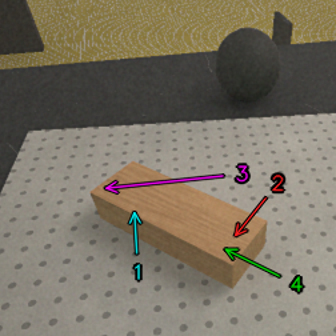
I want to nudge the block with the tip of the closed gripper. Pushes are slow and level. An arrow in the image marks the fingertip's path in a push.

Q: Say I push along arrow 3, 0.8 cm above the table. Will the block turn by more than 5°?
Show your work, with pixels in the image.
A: The push goes from (223, 175) to (106, 188).
In the image, it goes mostly left.
The center of mass is at (178, 219).
The push's line passes above the center of mass.
Pushing left, above the center of mass, turns it counterclockwise.
Answer: Yes.
